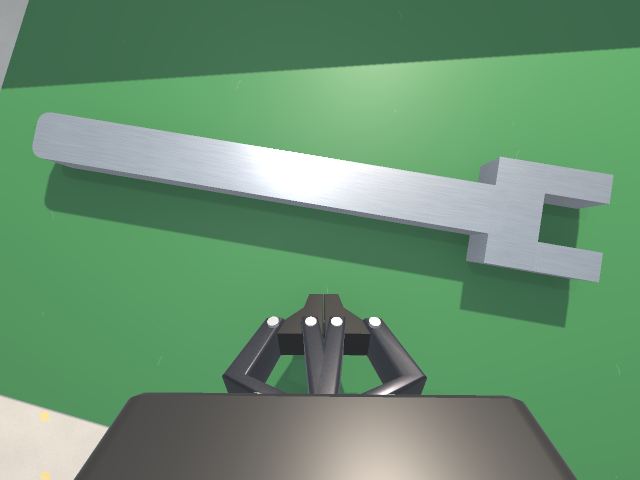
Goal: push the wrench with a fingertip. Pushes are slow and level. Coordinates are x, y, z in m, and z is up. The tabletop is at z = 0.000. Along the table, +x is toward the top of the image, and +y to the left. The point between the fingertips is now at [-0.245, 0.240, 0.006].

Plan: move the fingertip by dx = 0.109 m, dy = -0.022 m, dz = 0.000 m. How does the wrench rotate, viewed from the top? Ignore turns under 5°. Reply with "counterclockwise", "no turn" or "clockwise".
counterclockwise
